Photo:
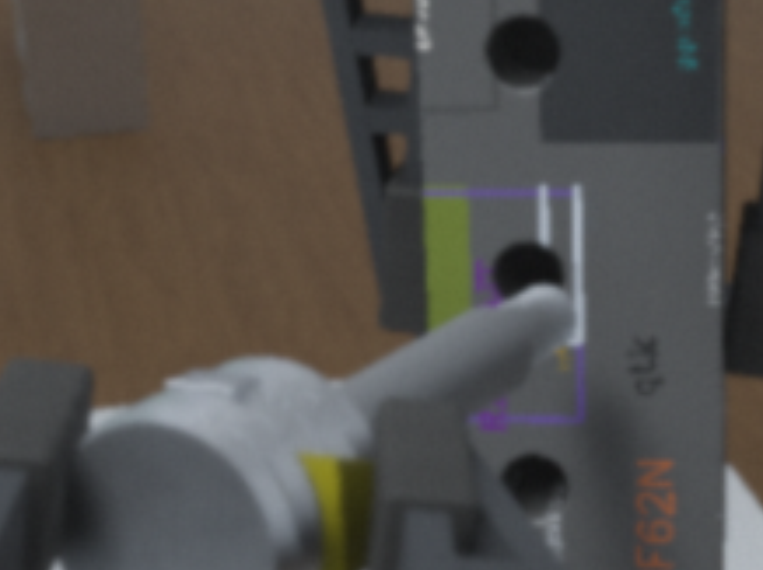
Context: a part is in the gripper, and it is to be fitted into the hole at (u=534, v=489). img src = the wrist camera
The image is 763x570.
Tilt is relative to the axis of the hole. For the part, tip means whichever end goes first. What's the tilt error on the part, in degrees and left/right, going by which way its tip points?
13° right

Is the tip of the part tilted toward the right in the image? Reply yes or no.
yes

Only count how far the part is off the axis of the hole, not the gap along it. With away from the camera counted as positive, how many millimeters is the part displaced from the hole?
-22 mm

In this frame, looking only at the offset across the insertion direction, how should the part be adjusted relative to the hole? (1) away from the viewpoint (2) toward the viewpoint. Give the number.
1
